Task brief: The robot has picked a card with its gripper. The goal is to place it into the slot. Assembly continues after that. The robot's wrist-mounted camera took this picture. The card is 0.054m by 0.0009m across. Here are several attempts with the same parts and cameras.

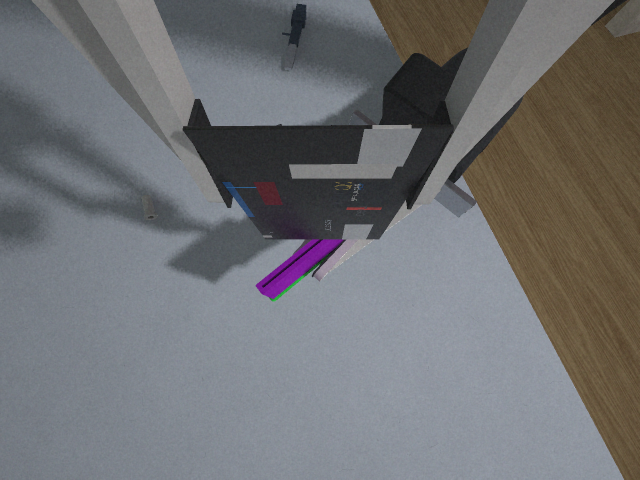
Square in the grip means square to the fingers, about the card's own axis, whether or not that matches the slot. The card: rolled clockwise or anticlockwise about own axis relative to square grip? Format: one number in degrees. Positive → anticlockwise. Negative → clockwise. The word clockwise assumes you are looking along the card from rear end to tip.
0.0
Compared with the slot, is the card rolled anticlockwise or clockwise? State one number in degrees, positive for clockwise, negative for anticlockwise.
+40.2
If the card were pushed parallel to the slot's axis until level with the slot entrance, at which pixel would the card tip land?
(321, 244)

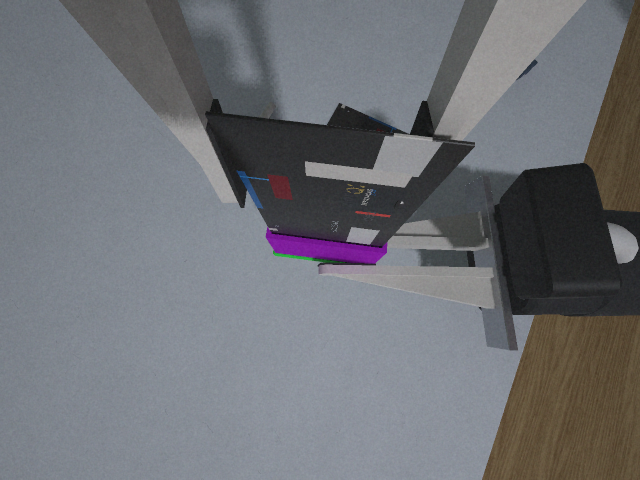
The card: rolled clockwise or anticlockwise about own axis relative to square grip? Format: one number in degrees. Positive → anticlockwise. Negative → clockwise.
-7.1
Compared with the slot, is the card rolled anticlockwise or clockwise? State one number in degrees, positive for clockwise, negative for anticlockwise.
0.0
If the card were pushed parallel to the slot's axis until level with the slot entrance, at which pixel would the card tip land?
(326, 239)

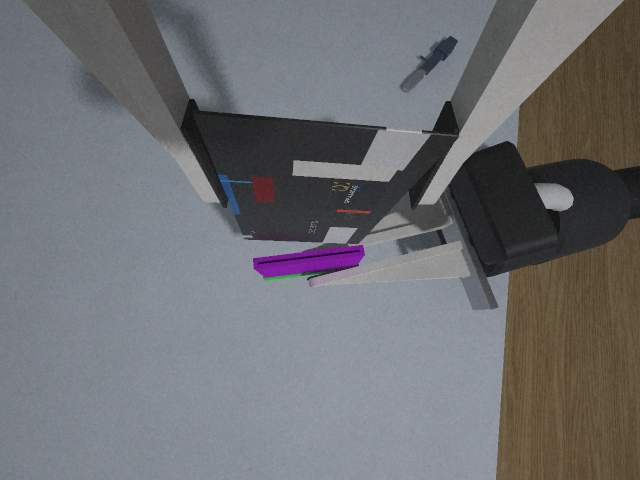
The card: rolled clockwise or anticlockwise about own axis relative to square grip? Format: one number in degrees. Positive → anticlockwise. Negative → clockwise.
+0.1
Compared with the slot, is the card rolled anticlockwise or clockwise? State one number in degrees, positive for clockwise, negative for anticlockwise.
+7.6
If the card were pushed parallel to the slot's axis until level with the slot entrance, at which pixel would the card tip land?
(304, 249)
